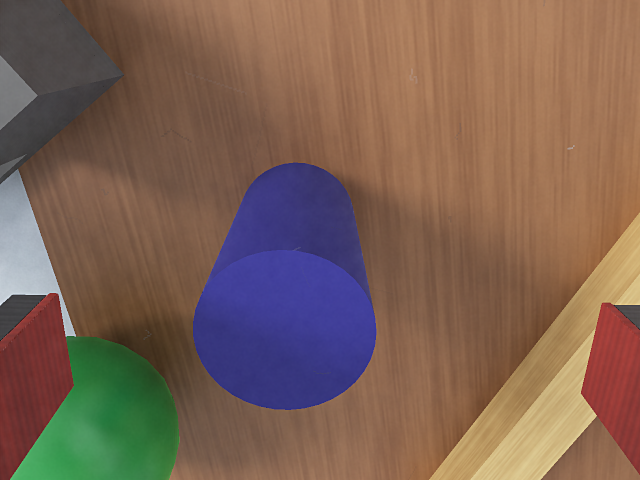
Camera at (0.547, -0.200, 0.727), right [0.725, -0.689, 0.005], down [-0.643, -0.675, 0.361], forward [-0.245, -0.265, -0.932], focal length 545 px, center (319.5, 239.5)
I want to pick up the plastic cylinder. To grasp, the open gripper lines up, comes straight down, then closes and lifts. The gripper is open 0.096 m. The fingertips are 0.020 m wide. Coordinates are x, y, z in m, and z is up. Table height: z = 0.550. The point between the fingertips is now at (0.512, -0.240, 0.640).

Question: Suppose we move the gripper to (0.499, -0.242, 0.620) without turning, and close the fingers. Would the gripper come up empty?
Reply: No.

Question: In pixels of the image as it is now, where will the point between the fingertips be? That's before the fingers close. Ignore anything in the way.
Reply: (292, 335)

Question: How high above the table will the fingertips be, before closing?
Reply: 0.070 m

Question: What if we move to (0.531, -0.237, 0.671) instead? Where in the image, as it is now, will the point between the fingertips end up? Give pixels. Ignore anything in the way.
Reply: (435, 369)

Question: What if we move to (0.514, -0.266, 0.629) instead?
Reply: (418, 383)

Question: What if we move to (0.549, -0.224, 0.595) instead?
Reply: (391, 103)

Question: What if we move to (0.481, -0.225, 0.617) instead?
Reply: (186, 327)
